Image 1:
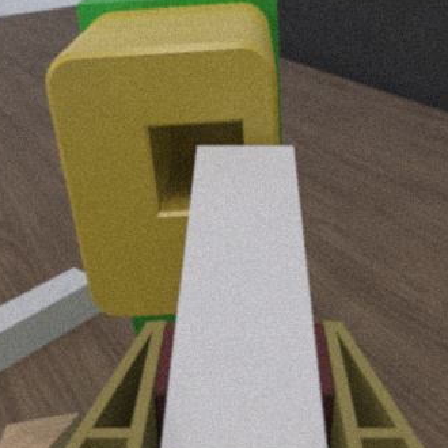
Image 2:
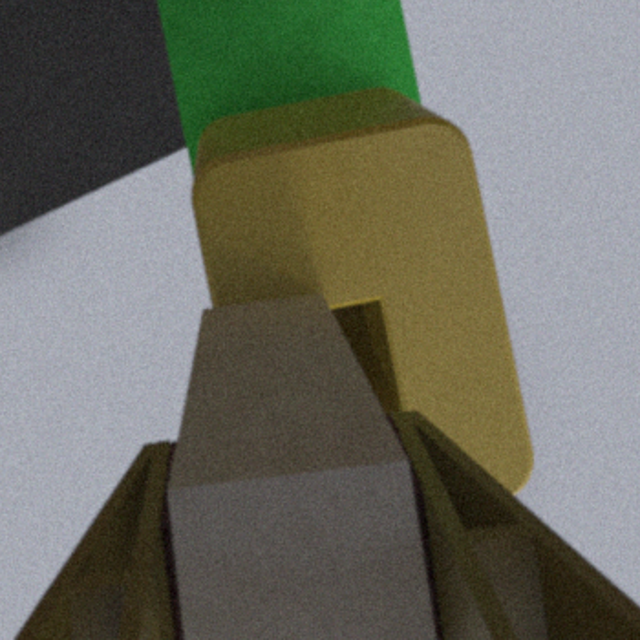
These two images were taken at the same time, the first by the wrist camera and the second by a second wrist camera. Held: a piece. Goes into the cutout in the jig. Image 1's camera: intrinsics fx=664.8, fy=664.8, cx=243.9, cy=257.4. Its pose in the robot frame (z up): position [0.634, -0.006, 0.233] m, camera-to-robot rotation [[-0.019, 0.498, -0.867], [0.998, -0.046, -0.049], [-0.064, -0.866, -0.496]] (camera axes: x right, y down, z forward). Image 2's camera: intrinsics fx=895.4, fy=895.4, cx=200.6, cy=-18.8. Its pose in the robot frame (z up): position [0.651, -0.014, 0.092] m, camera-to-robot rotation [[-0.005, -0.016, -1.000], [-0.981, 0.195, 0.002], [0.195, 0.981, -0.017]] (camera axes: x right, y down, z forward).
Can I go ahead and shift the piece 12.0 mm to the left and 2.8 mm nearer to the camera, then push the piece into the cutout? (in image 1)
Not yet. Swing the piece's tail end 9° nearer to the camera, pivoting on its leading end. Roll it 4° anticlockwise, as seen from its tail end. Then make that move, and guide it straight in.
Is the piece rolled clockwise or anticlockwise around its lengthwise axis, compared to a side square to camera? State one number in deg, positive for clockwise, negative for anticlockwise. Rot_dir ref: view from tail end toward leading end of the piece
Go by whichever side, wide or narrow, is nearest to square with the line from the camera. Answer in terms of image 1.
0
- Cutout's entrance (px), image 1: (199, 169)
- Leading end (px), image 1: (245, 186)
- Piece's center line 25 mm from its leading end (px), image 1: (245, 245)
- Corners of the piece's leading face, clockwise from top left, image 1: (197, 145), (293, 146), (289, 224), (201, 224)
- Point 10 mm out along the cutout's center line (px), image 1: (197, 185)
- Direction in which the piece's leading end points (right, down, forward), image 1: [0.00, -0.62, 0.78]
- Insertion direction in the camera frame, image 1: [0.00, -0.50, 0.87]
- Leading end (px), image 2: (270, 364)
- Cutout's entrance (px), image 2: (332, 372)
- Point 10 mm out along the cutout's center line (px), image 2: (339, 395)
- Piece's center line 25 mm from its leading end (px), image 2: (276, 403)
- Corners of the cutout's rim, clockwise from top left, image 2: (261, 323), (380, 300), (405, 421), (284, 444)
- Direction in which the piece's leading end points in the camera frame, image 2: [0.04, 0.16, 0.99]
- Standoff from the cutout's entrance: 2.0 mm
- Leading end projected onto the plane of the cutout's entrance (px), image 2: (270, 360)
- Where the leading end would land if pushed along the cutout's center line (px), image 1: (245, 183)
